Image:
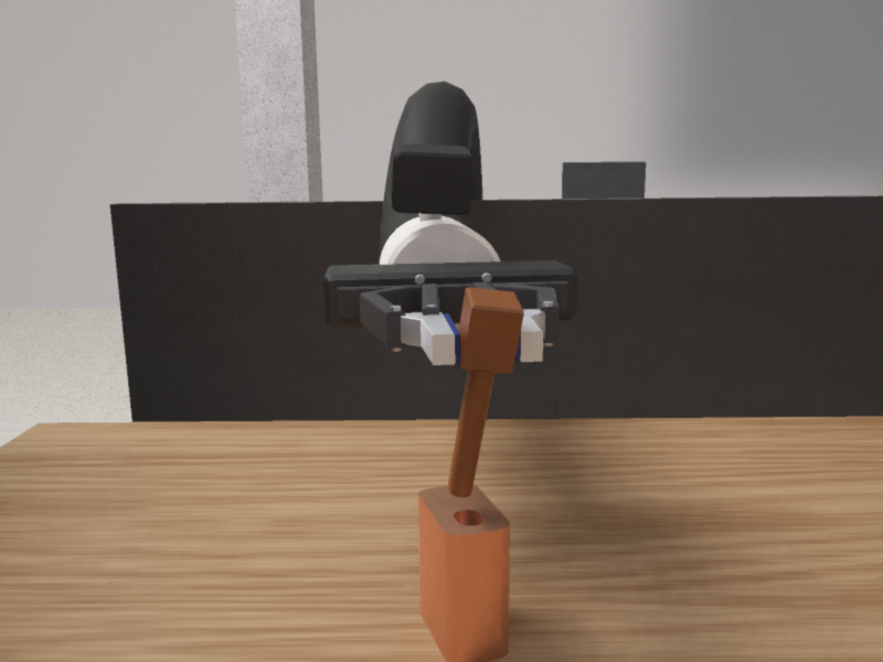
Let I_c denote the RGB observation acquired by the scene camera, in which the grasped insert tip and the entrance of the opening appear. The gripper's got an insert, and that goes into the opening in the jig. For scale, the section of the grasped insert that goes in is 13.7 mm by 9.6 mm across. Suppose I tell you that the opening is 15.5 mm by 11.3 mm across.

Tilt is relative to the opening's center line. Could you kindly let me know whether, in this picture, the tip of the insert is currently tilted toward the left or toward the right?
The tip is tilted toward the left.
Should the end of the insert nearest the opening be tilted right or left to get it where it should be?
right
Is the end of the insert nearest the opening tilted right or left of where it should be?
left
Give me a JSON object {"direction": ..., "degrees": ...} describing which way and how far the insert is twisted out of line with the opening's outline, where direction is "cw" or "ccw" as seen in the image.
{"direction": "cw", "degrees": 12}
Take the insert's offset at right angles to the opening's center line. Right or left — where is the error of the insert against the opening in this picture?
Left
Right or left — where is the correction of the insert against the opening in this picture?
Right
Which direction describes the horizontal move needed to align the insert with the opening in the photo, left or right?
Right
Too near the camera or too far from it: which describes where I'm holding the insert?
Too far from it.
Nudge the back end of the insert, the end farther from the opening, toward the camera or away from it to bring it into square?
Away from it
